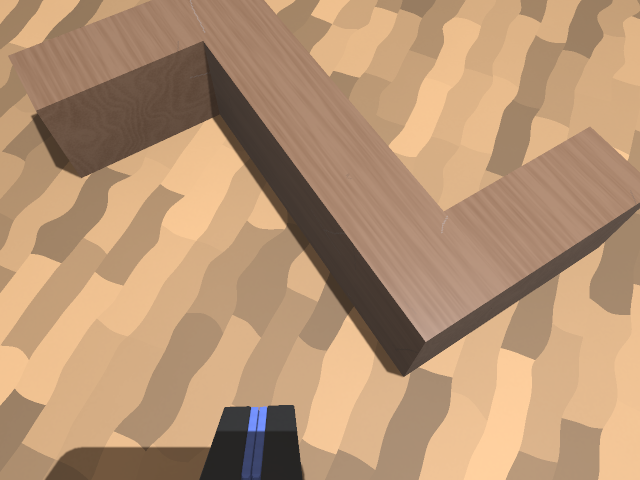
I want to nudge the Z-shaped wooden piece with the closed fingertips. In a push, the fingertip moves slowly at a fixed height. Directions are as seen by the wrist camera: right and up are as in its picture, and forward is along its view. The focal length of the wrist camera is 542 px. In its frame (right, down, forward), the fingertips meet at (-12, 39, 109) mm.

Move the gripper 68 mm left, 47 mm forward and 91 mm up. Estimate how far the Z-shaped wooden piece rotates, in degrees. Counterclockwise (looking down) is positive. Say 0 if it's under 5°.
-18

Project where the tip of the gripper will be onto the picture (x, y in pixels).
(40, 59)

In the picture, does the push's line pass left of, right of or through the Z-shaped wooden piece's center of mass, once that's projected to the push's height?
Left of it
